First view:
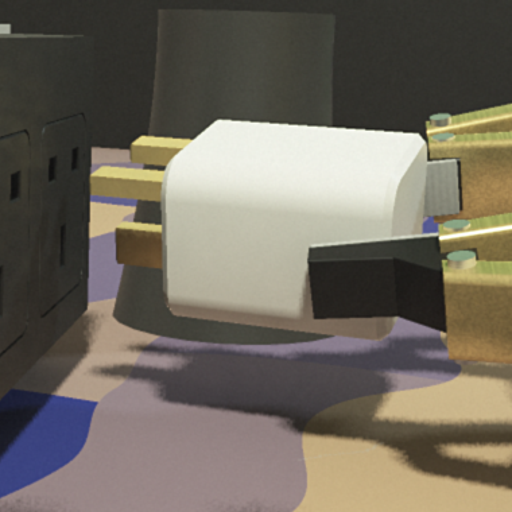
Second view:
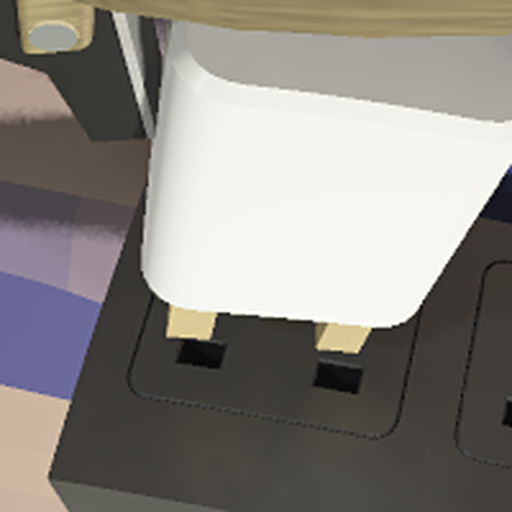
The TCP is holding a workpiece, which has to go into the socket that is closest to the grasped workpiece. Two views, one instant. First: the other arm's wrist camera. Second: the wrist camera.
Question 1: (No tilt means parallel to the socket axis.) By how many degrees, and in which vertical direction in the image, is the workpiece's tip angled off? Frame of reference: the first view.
2° up

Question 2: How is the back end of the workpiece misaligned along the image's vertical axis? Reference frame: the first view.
Tilted down

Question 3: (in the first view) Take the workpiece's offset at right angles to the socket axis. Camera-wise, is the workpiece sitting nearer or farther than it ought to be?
farther

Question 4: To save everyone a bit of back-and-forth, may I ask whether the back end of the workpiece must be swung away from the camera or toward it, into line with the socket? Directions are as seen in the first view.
Away

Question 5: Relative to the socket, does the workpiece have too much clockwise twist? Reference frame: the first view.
No.

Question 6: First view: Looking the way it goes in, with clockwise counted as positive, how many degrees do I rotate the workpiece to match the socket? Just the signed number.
+12

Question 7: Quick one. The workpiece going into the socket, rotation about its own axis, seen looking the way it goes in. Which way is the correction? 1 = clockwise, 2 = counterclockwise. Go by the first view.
1

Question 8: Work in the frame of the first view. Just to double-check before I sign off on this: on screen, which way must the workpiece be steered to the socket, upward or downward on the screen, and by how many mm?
Downward, 1.1 mm
